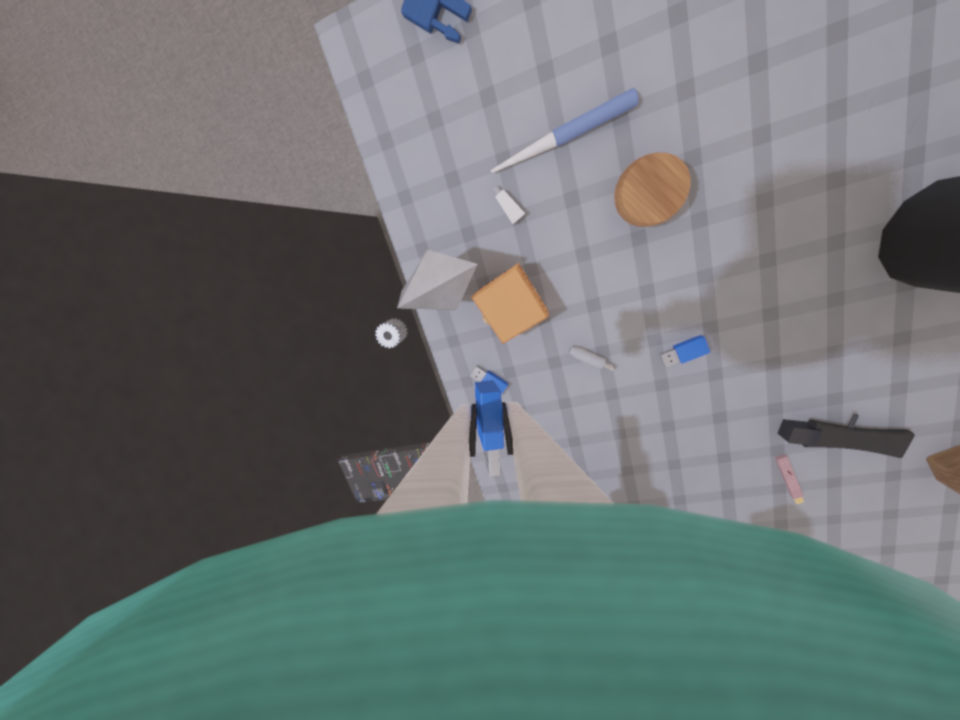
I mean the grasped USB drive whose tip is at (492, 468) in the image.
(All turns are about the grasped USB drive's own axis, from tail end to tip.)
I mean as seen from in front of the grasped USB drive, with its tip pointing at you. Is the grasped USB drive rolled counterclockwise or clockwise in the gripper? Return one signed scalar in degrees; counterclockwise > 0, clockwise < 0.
-9
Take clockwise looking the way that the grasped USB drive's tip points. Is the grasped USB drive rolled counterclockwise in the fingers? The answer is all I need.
Yes
